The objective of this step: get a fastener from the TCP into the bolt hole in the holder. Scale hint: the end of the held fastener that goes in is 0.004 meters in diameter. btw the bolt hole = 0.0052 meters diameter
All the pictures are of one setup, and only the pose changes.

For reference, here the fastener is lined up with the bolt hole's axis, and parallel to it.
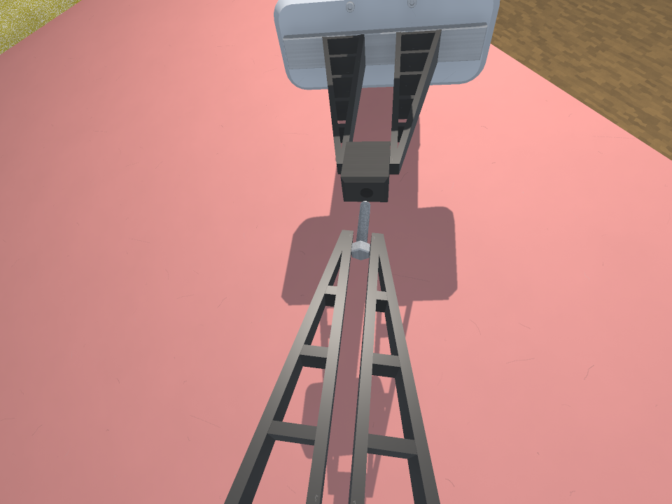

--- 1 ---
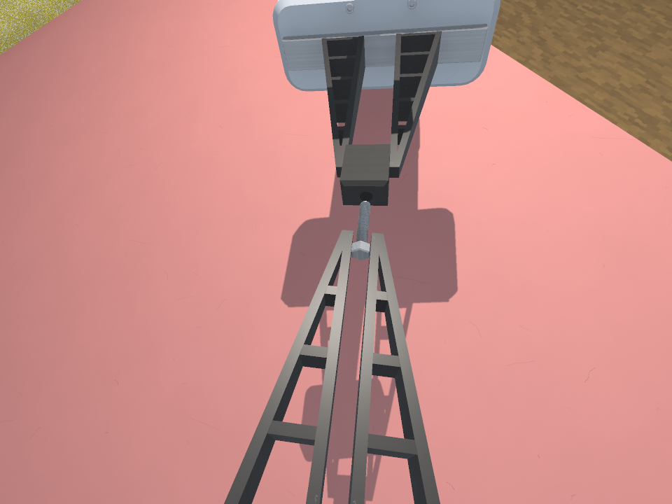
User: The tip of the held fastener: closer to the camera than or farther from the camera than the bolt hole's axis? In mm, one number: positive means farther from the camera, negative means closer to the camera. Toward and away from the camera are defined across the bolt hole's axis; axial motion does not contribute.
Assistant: 0.1

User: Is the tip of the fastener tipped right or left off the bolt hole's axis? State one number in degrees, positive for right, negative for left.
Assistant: 0

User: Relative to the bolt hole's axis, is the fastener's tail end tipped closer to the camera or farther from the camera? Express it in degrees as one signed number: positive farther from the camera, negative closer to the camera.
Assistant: 0
